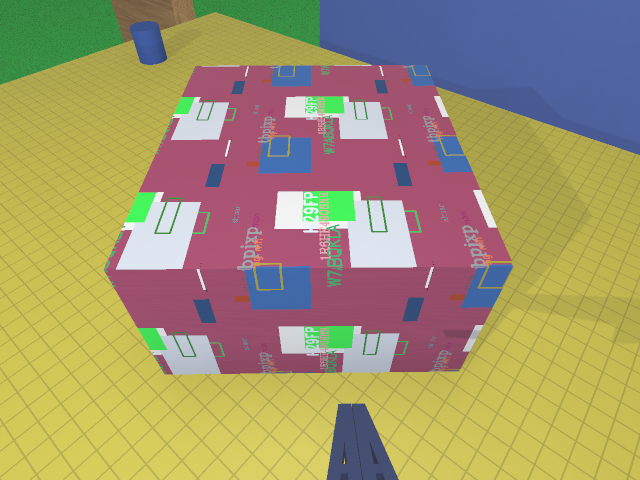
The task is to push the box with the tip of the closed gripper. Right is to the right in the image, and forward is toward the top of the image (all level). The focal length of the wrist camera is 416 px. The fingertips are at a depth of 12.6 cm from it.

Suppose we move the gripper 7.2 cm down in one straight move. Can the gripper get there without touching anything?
Yes
